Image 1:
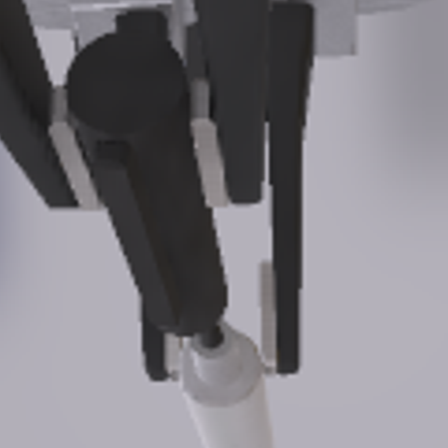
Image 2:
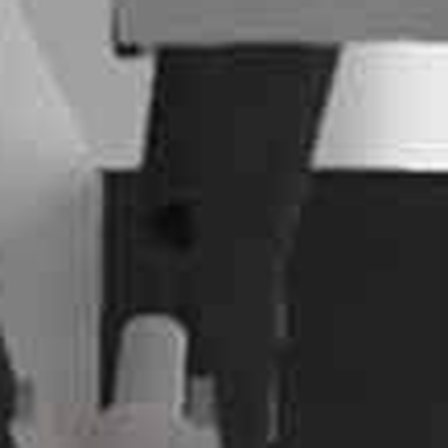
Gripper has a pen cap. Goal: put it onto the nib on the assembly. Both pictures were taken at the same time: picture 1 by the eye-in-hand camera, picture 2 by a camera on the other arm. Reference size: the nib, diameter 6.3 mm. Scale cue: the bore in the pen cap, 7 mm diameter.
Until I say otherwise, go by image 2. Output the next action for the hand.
Shift the pen cap 2 mm left. Then slide it straight on.
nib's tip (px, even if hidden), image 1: (206, 316)
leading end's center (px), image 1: (186, 298)
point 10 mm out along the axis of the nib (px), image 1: (198, 286)
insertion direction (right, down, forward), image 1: [0.00, 0.38, 0.93]
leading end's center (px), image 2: (181, 225)
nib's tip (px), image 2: (160, 272)
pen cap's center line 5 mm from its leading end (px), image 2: (185, 189)
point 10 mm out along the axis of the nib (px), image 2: (168, 198)
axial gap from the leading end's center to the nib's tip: 6 mm
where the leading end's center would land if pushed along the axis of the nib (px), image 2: (177, 270)
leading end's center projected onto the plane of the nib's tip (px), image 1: (192, 316)
